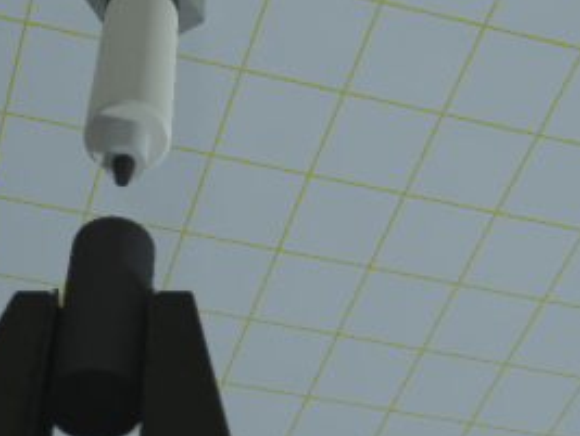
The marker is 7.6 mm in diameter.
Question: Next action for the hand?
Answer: It's lined up and straight, so slide it straight on.
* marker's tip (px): [122, 180]
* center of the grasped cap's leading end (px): [113, 249]
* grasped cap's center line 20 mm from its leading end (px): [102, 341]
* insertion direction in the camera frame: [0.00, -0.51, 0.86]
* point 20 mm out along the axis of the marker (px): [112, 257]
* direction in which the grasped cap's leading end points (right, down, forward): [0.00, -0.51, 0.86]

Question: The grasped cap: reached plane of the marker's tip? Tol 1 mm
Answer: no
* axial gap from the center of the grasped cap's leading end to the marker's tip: 18 mm
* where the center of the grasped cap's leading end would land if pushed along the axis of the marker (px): [122, 180]
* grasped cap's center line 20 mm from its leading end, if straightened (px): [102, 341]
